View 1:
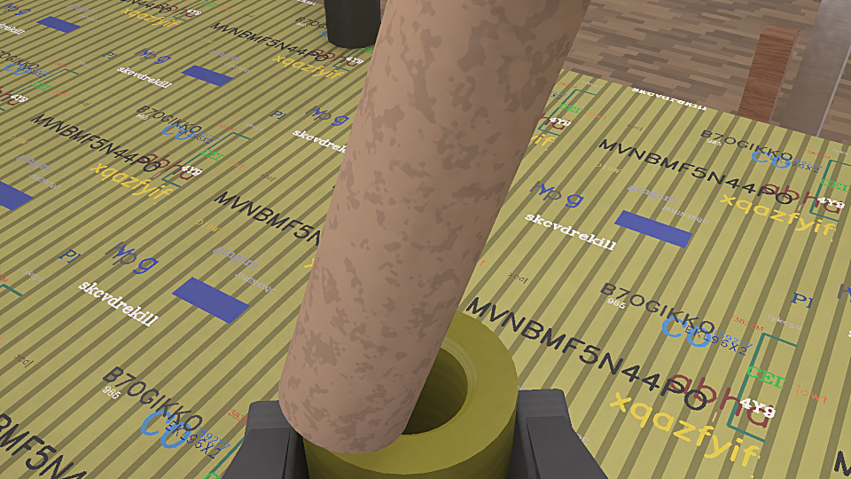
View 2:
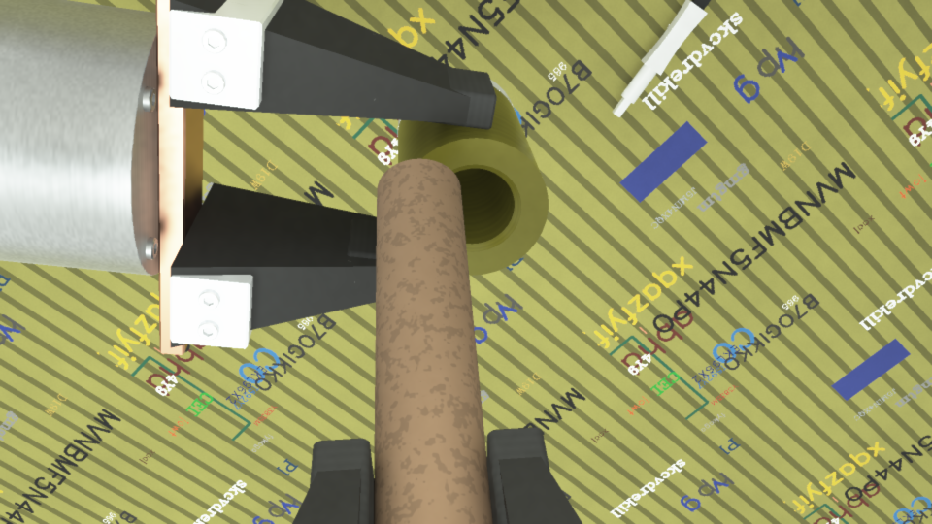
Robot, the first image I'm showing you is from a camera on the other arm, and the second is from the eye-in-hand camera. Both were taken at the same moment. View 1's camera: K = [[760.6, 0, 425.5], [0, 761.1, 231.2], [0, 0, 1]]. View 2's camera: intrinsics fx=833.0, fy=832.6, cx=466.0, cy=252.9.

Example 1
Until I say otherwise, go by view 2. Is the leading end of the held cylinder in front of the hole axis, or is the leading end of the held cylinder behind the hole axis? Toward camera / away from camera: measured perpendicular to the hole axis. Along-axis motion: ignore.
in front
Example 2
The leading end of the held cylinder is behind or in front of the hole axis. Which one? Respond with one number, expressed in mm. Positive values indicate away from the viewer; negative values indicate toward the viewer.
-12.1
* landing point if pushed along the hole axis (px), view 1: (346, 458)
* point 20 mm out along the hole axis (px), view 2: (482, 250)
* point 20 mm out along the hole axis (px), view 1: (403, 280)
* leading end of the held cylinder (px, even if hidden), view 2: (418, 185)
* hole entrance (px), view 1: (406, 378)
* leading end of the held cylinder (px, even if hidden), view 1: (341, 408)
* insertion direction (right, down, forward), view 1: [0.01, 0.79, 0.62]
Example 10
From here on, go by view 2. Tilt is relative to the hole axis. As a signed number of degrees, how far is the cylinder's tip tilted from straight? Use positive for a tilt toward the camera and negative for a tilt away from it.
+18°
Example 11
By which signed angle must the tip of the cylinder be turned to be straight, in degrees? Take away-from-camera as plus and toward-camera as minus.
+18°
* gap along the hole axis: 10.5 mm
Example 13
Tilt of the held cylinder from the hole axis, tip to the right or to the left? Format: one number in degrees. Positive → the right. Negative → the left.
+2
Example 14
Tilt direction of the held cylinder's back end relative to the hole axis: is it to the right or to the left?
left
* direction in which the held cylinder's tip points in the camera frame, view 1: [-0.30, 0.79, 0.54]
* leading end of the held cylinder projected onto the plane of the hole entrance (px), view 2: (417, 166)
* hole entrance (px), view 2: (473, 209)
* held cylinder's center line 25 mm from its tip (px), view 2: (422, 273)
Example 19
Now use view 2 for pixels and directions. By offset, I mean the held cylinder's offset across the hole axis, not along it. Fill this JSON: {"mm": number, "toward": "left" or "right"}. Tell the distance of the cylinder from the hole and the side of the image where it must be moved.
{"mm": 11.0, "toward": "right"}
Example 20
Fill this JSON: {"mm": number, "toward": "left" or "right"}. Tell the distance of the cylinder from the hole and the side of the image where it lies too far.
{"mm": 11.0, "toward": "left"}
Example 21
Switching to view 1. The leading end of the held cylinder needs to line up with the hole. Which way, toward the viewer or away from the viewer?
away
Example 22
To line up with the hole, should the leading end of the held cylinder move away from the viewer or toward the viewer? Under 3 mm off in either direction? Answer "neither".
away
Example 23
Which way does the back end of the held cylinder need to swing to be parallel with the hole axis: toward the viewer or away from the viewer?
toward
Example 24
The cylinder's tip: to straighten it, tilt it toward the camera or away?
Away, by 2°.
